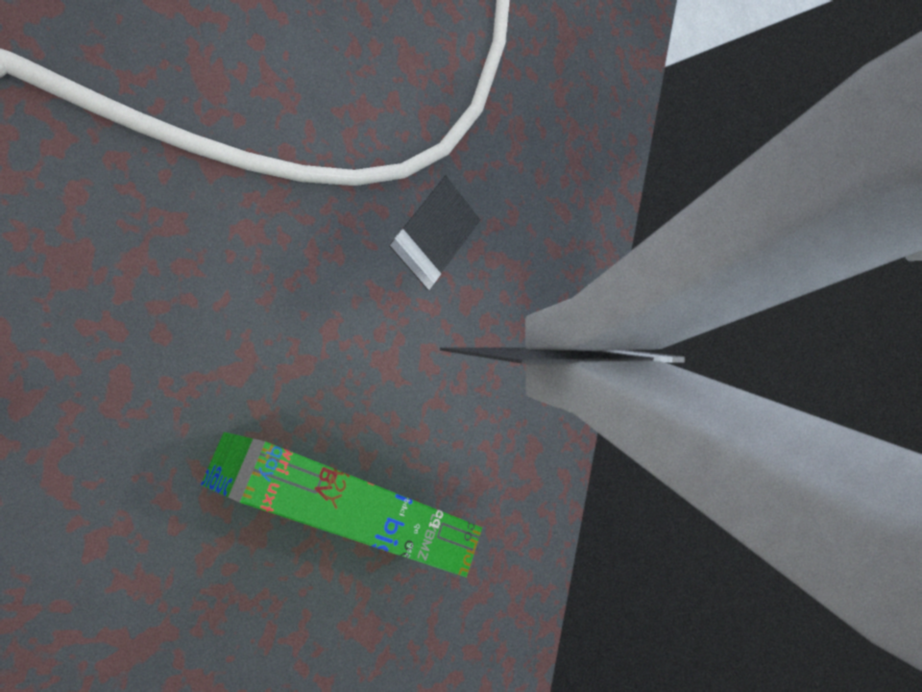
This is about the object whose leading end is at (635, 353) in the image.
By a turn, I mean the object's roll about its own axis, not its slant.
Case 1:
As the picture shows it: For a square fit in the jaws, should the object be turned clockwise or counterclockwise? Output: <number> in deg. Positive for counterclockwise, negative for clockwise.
5.8
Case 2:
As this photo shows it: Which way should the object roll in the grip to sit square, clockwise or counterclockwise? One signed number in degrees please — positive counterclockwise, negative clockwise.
5.8
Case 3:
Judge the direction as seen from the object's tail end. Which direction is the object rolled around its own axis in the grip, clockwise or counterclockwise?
clockwise
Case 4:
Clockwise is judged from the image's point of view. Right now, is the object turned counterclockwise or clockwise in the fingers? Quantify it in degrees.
clockwise, 5.8 deg
